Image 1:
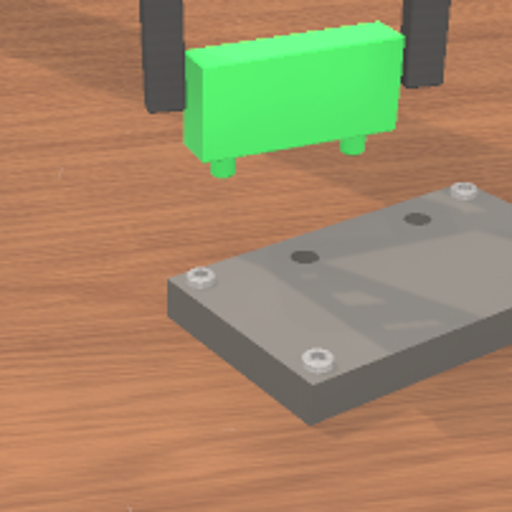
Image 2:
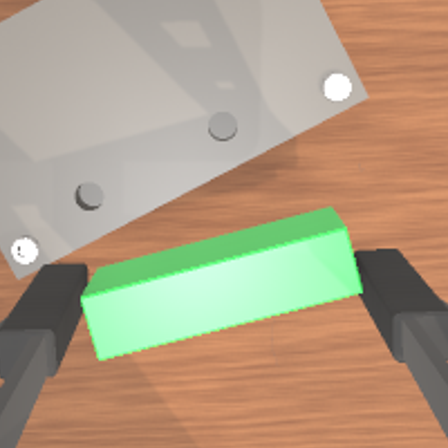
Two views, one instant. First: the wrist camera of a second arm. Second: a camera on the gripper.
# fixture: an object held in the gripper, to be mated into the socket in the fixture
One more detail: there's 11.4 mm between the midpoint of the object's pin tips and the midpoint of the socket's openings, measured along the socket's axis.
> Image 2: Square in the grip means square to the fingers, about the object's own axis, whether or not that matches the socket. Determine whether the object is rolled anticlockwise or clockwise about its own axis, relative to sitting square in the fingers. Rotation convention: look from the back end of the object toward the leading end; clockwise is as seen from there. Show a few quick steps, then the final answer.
Across its leading end, its midline runs from (132, 281) to (313, 234)
Square in the fingers, that would run from (128, 262) to (316, 254)
So it's rolled about 13° anticlockwise
Answer: Anticlockwise
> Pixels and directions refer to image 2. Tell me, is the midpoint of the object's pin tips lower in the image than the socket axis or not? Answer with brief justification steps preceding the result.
Leading end at (221, 258), socket at (155, 161)
Gap along the axis ≈ 11.4 mm
Pushed straight in, it lands at (222, 246)
Its miss has a component of 84.4 px toward the bottom of the picture
Scale that way ≈ 4.28 px/mm
Offset = 84.4 / 4.28 = 19.7 mm
Answer: Yes
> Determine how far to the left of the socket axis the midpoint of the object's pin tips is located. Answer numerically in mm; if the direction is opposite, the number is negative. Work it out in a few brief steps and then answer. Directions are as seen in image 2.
Leading end at (221, 258), socket at (155, 161)
Gap along the axis ≈ 11.4 mm
Pushed straight in, it lands at (222, 246)
Its miss has a component of 66.7 px to the right
Scale that way ≈ 4.33 px/mm
Offset = 66.7 / 4.33 = 15.4 mm
Answer: -15.4
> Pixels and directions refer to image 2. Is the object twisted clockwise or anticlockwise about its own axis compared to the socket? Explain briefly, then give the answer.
Across its leading end, its midline runs from (132, 281) to (313, 234)
Matched to the socket, that would run from (139, 300) to (305, 215)
So it's rolled about 12° clockwise
Answer: Clockwise
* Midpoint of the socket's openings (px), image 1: (362, 237)
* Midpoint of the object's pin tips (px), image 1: (288, 162)
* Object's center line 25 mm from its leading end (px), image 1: (293, 59)
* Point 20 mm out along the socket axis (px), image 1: (370, 157)
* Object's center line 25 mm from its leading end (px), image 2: (220, 290)
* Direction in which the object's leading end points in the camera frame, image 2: [0.03, -0.11, 0.99]
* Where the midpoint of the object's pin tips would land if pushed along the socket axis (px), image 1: (286, 206)
